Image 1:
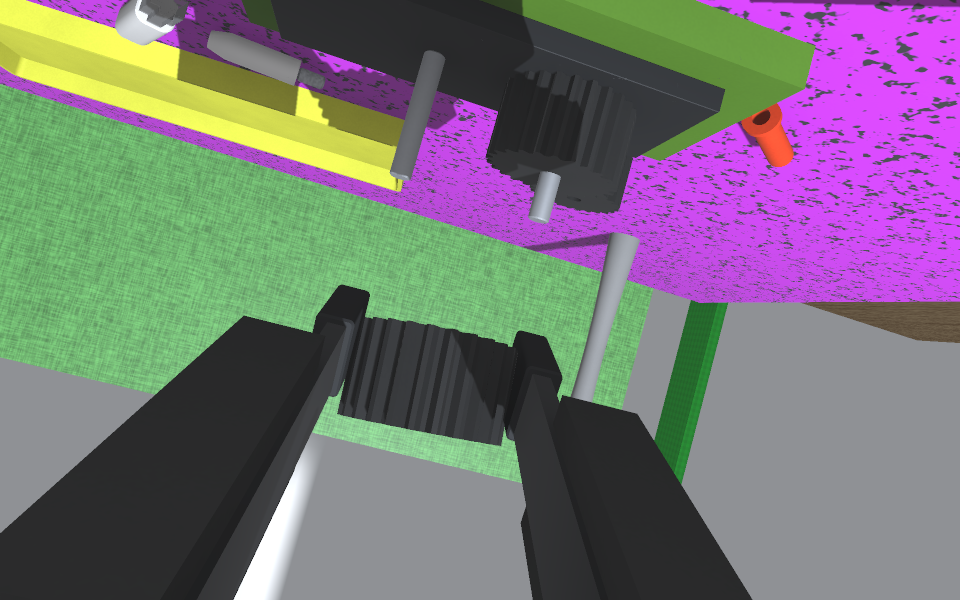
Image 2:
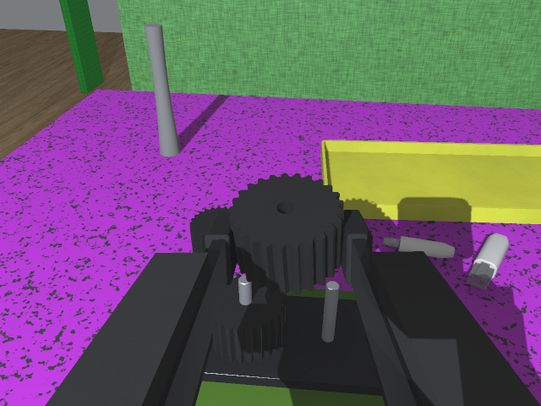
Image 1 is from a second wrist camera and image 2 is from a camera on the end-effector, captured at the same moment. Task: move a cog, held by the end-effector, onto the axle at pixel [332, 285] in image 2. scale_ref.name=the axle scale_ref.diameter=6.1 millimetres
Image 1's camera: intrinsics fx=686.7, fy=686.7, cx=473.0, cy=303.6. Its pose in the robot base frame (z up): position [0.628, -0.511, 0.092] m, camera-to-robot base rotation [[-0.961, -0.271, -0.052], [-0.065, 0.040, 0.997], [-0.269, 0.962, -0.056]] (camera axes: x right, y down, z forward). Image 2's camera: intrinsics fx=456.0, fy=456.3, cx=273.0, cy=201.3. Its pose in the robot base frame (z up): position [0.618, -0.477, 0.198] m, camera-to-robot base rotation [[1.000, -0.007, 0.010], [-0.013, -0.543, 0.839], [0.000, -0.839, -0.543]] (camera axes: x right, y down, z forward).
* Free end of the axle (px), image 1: [399, 177]
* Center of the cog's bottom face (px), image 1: [438, 336]
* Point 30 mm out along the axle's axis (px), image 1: [369, 282]
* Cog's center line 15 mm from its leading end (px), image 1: [425, 399]
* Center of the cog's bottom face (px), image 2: [289, 253]
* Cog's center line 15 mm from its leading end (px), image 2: [287, 223]
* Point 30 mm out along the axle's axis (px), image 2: [337, 232]
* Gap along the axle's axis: 39.2 mm
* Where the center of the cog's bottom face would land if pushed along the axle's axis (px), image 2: [287, 327]
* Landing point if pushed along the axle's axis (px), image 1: [482, 179]
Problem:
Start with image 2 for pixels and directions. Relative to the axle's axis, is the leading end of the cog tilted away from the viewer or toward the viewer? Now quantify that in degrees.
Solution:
8° away
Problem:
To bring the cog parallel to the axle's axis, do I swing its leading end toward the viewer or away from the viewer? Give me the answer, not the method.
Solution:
Toward
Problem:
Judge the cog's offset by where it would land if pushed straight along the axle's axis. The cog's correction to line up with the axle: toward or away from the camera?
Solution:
Away
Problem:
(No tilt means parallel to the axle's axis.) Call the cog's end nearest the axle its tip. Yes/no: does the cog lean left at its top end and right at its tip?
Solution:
yes
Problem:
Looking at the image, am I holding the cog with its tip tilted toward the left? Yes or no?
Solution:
No
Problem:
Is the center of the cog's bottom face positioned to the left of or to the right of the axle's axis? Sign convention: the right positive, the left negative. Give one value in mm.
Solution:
-18.3
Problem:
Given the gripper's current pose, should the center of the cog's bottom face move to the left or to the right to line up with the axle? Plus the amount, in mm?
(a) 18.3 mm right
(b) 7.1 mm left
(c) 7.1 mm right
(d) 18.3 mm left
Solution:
a
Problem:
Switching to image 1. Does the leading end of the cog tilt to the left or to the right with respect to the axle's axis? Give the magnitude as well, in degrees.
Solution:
4° left
